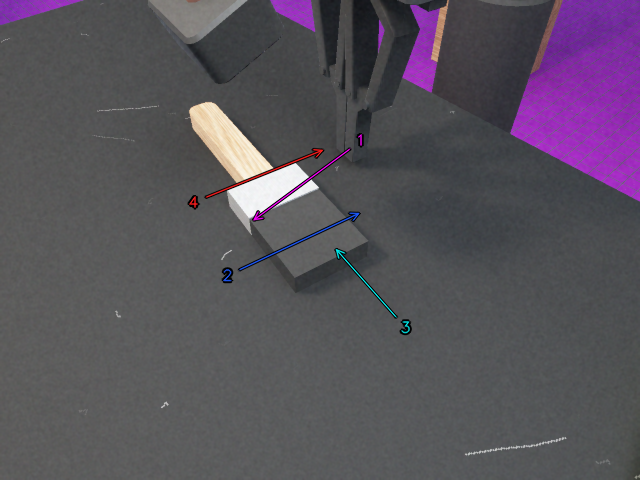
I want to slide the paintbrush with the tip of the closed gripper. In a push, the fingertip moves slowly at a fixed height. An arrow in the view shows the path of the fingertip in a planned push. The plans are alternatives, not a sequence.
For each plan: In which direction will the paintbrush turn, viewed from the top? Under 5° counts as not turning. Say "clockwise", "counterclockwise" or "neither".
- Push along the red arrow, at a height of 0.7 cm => clockwise
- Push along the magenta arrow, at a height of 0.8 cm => clockwise
